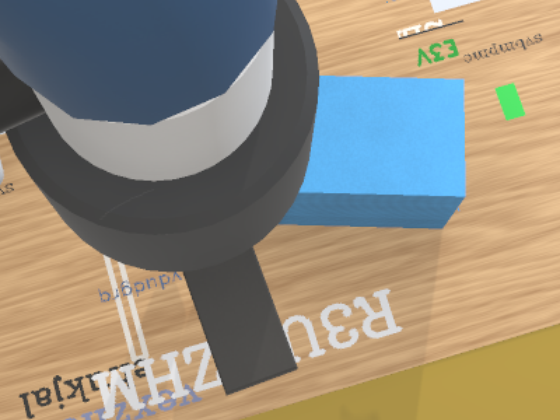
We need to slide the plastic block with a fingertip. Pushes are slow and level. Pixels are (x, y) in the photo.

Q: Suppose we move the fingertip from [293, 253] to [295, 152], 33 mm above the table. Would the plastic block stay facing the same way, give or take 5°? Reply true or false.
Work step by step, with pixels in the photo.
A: In the photo, it goes mostly up.
The center of mass is at [351, 155]. Projected to the push's height, it's at [354, 146].
The push's line passes left of the center of mass.
Pushing up, left of the center of mass, turns it clockwise.
Answer: false
